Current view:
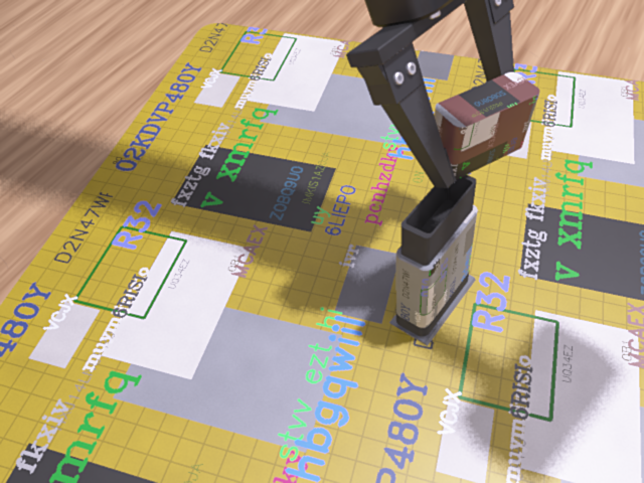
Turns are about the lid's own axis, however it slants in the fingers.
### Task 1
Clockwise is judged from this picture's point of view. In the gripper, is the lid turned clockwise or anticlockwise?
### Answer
Clockwise
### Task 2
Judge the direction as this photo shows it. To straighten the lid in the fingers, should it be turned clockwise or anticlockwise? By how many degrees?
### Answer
18° anticlockwise
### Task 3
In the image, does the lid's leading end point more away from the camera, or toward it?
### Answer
Away
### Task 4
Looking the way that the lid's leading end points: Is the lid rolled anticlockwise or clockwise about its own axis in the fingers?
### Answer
Clockwise
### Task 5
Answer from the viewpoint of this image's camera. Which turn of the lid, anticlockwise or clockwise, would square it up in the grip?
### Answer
Anticlockwise
